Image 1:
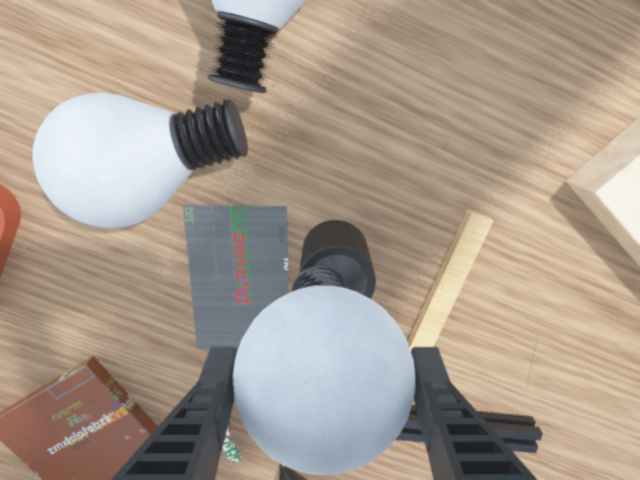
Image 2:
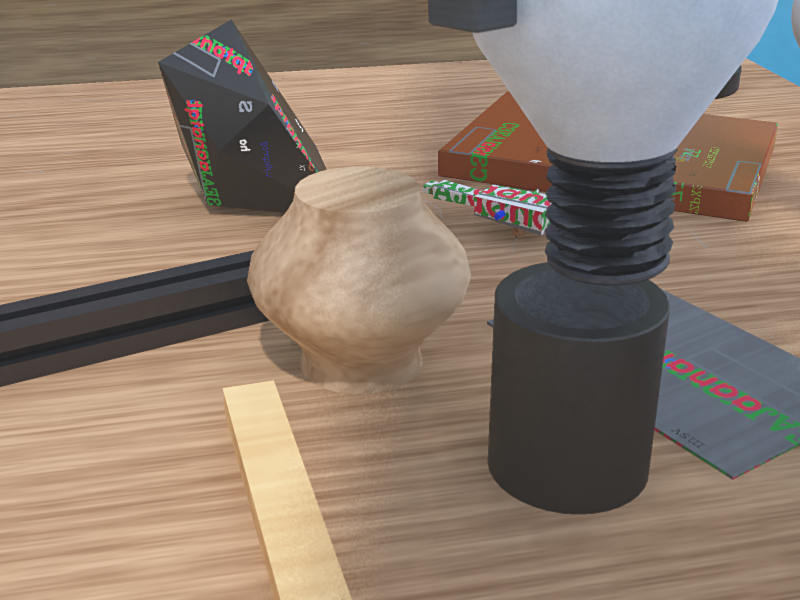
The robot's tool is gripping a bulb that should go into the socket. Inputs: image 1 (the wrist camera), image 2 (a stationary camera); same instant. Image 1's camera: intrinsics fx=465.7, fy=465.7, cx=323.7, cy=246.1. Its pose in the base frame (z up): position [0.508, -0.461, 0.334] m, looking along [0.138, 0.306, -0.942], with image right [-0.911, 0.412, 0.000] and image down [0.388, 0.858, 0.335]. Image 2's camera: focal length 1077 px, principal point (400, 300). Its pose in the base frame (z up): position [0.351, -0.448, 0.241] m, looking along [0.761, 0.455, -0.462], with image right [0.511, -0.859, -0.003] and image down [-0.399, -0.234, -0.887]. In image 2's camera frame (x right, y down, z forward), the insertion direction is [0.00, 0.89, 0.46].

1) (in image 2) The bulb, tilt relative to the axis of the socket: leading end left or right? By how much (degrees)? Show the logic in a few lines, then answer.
Leading end at (607, 260)
50 mm back along its center line: (615, 16)
If it were straight, that would be at (630, 16)
The difference has a component of 15.2 px left
At about 5.48 px/mm, that's 15.2 / 5.48 = 2.8 mm
Its back end leans asin(2.8 / 50) = 3° that way, so its leading end points right
So: 3 degrees right
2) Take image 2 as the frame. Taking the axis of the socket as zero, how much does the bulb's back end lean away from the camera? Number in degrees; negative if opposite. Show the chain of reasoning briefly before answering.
If it were straight, the bulb would be seen about 65° from end-on
It's seen about 66° from end-on
Its back end leans 66 - 65 = 1° away from the camera, so its leading end points toward the camera
So: +1
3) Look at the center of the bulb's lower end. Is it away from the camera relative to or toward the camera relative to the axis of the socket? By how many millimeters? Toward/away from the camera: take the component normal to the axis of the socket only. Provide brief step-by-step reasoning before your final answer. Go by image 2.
Image 2: leading end at (607, 260), socket at (581, 296)
Image 1: leading end at (319, 290), socket at (337, 282)
Let g be the gap along the axis, d the offset away from image 2's camera, and s the offset to the right in image 2
s ≈ 4.6 mm
In image 2 it looks 7.9 mm out along the axis: 0.89 g + 0.45 d - 0.01 s = 7.9
In image 1 it looks -7.8 mm across the axis (right is positive): -0.77 d - 0.64 s = -7.8
Solving: g = 5.7 mm, d = 6.3 mm
So: 6.3 mm away
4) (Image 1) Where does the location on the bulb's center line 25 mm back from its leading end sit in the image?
(321, 319)
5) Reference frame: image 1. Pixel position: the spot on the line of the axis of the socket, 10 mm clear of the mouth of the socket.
(337, 292)
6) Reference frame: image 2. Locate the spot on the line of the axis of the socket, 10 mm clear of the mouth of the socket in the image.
(585, 252)
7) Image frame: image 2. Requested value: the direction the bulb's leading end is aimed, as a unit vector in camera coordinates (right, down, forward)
[0.06, 0.89, 0.44]
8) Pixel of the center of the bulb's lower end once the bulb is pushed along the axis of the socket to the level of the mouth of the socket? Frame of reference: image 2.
(605, 285)
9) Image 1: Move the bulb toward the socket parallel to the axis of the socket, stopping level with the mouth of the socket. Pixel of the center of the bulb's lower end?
(320, 285)
